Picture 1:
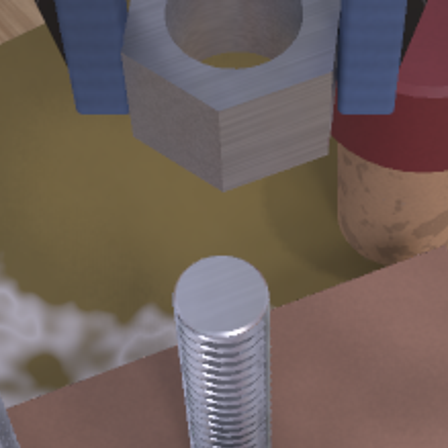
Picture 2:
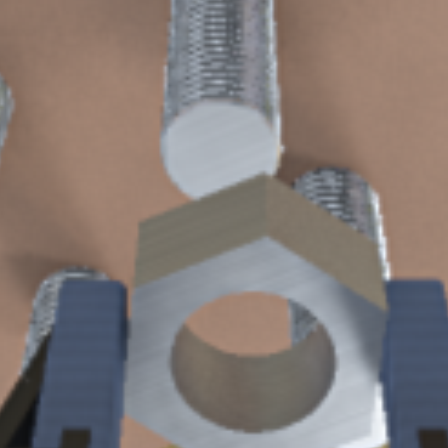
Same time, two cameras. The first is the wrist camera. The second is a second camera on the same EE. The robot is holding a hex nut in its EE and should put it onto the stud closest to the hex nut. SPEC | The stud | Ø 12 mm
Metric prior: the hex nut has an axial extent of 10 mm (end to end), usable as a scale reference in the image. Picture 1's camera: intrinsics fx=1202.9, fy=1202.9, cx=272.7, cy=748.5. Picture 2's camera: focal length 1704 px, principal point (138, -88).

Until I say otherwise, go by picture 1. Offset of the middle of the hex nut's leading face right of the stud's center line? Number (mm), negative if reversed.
3

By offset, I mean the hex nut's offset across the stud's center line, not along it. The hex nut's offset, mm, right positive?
3 mm

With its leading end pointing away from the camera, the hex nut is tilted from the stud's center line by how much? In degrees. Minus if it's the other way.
0.0

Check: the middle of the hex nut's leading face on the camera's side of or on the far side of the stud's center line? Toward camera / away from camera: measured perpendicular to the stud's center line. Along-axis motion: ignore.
far side

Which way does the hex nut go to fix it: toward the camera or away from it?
Toward the camera, 2 mm.
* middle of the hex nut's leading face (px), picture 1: (237, 102)
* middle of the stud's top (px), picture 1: (221, 293)
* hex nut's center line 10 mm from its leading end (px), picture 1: (234, 15)
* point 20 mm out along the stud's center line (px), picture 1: (213, 170)
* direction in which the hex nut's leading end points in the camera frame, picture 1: [0.00, 0.28, 0.96]
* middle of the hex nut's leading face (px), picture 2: (251, 289)
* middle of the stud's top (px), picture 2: (220, 154)
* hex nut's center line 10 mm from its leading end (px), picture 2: (253, 361)
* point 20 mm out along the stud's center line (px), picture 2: (219, 264)
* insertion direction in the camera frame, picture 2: [0.05, -0.34, 0.94]
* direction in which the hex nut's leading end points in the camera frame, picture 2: [0.05, -0.34, 0.94]
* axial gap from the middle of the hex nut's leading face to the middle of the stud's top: 27 mm
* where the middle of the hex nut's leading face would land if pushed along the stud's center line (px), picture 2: (248, 136)
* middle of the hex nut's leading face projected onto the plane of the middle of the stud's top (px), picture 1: (243, 280)

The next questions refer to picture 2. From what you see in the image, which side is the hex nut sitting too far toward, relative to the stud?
The right

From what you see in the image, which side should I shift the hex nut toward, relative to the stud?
The left
